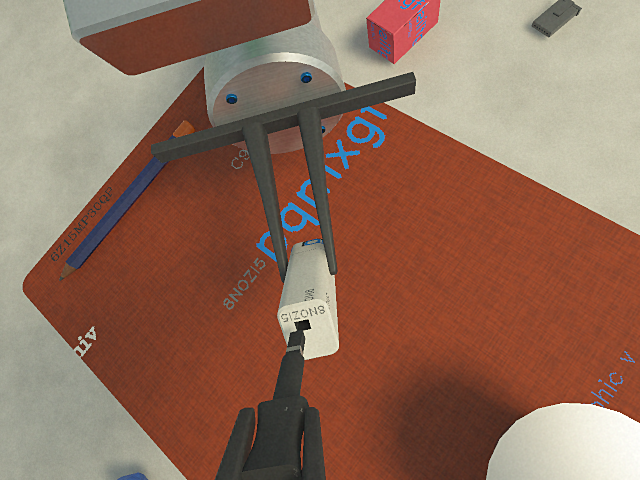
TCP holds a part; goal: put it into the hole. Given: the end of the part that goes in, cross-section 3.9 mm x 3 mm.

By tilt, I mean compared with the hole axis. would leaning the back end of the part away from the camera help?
yes
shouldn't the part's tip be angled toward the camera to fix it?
yes
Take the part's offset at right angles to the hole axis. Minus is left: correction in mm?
1.1 mm
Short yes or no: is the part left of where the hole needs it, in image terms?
Yes
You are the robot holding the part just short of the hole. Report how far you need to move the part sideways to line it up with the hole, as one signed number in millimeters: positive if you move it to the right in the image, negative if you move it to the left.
+1.1 mm
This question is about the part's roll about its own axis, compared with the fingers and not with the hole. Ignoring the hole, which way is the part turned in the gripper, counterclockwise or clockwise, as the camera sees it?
It's turned counterclockwise in the gripper.
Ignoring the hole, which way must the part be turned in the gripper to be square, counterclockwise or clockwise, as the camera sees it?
It must be turned clockwise in the gripper.
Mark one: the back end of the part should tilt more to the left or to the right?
right
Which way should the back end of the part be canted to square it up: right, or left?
It should be canted right.
